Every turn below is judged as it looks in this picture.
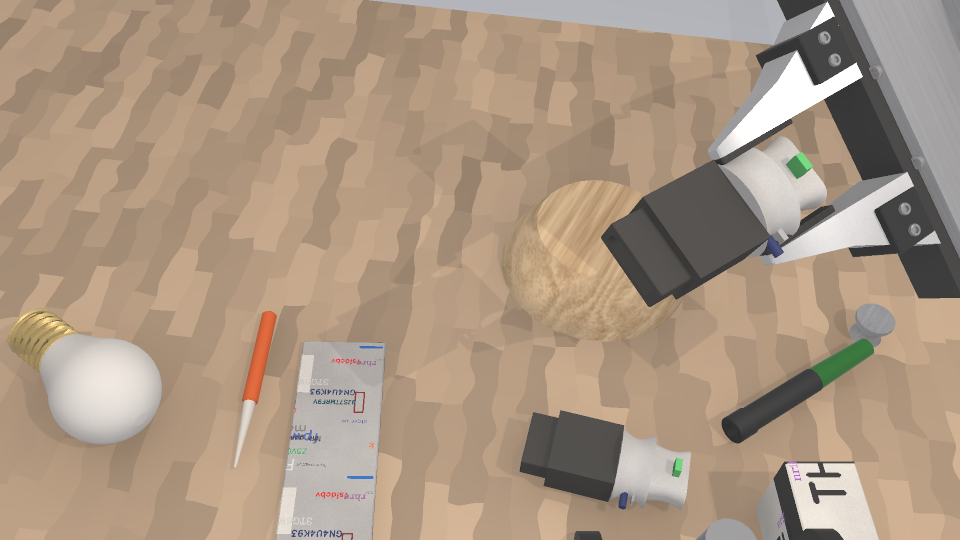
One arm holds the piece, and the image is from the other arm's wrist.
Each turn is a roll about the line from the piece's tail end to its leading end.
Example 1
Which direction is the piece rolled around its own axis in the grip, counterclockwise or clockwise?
Counterclockwise
